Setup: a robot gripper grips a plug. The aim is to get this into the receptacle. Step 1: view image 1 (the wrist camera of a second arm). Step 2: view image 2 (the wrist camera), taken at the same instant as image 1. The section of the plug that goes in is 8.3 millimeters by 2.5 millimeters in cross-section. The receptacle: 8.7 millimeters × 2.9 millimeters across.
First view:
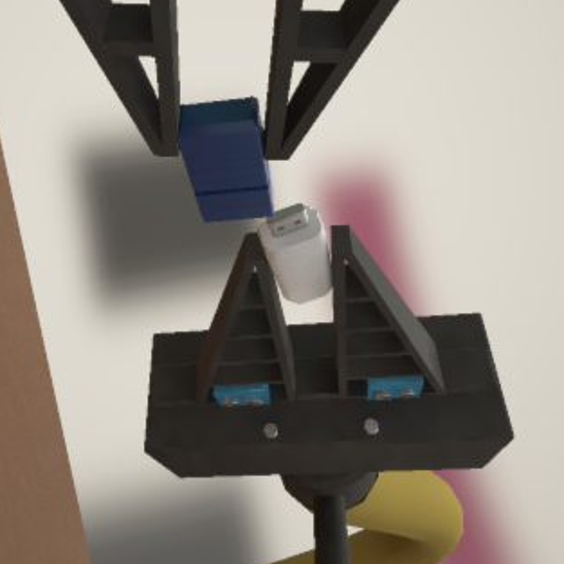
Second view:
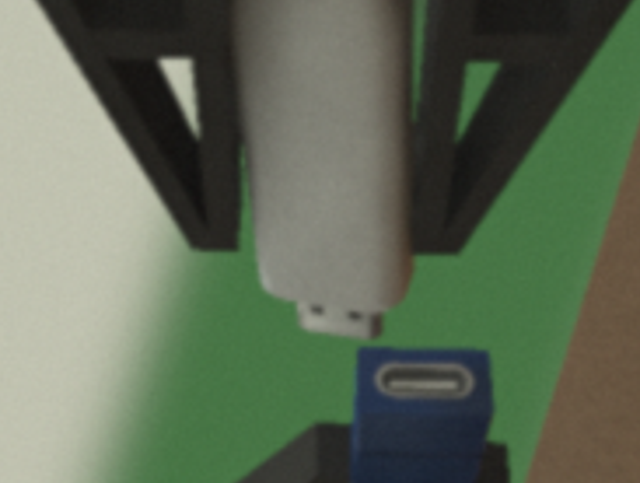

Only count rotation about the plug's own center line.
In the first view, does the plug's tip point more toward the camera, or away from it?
Toward

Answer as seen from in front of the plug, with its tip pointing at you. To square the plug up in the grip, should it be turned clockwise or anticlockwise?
Clockwise

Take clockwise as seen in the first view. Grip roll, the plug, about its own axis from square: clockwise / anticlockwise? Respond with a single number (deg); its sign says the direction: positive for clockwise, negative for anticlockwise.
-14

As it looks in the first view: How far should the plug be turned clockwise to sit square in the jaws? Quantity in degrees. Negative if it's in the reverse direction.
14

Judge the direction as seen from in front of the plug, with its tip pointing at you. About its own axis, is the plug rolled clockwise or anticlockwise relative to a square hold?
Anticlockwise
